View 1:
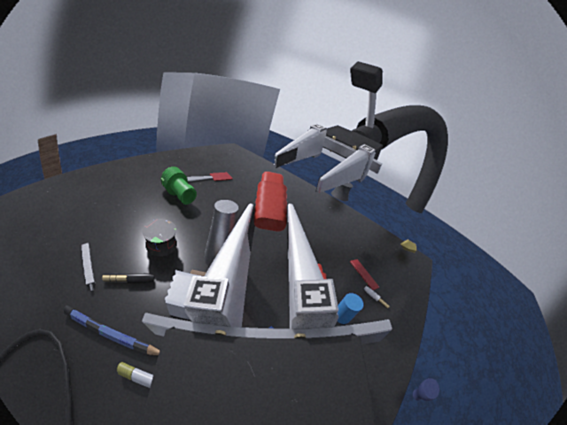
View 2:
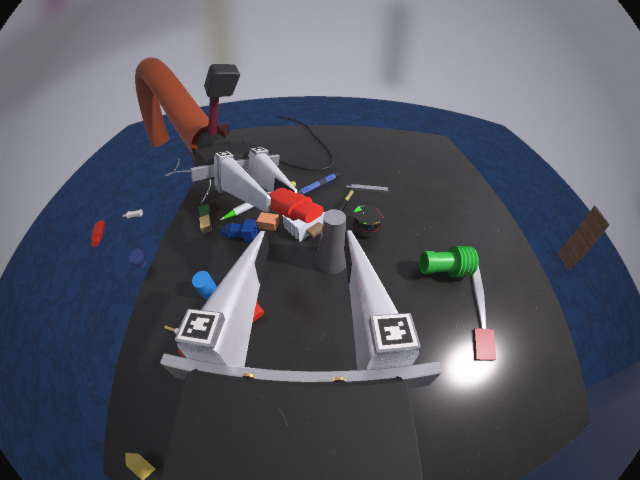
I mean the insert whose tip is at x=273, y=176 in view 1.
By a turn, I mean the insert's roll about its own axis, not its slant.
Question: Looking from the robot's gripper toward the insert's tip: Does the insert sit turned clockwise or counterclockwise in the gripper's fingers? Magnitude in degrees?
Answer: 15.3 deg clockwise
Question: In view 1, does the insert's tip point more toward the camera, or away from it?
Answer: away
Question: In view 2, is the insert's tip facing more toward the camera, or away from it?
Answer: toward
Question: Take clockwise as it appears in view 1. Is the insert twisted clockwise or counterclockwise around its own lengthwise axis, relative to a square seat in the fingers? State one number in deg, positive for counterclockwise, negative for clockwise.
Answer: -15.3
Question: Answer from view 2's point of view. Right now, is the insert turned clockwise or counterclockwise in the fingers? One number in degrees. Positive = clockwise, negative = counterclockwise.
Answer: -15.3
